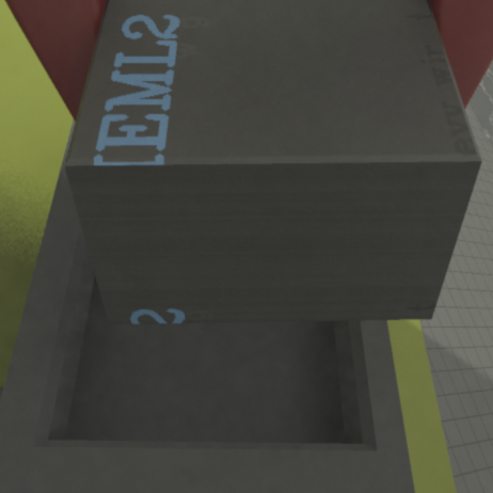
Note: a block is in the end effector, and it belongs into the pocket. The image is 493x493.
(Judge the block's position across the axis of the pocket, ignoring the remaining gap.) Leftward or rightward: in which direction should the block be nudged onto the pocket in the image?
Leftward

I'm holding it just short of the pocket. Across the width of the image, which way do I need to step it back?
To the left.

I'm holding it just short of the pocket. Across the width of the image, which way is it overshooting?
To the right.

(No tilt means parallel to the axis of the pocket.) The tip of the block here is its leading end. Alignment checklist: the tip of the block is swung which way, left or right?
right

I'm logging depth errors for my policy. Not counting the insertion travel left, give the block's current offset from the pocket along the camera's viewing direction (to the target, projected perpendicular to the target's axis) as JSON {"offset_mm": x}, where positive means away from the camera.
{"offset_mm": 5.0}

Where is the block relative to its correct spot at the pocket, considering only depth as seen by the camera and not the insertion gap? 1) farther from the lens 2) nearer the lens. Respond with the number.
1

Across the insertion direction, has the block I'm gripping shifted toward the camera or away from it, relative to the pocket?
It has shifted away from the camera.
